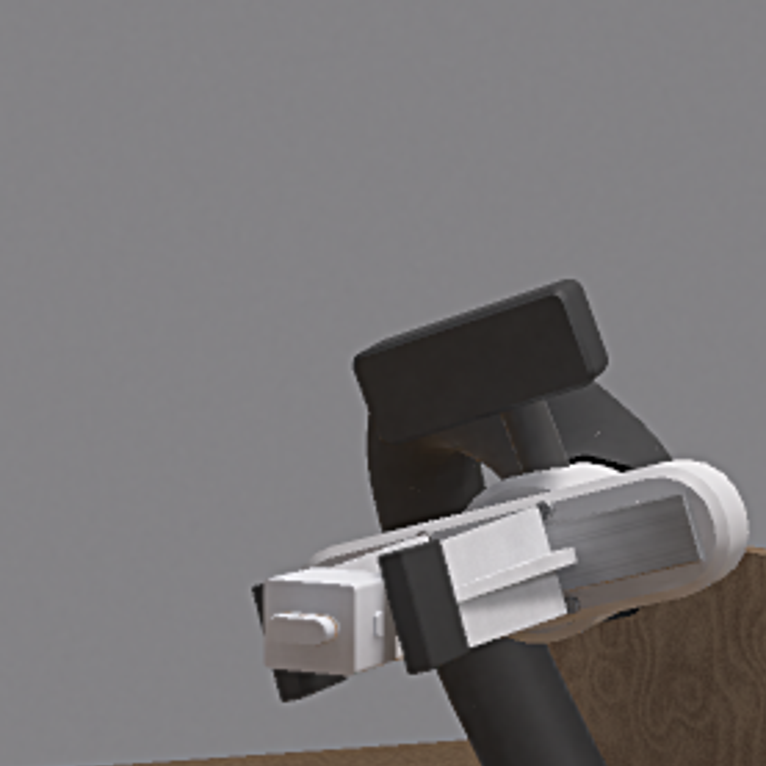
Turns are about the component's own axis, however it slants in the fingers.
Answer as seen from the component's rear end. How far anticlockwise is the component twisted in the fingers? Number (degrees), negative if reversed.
16
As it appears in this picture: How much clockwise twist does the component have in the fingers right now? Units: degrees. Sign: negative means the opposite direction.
16
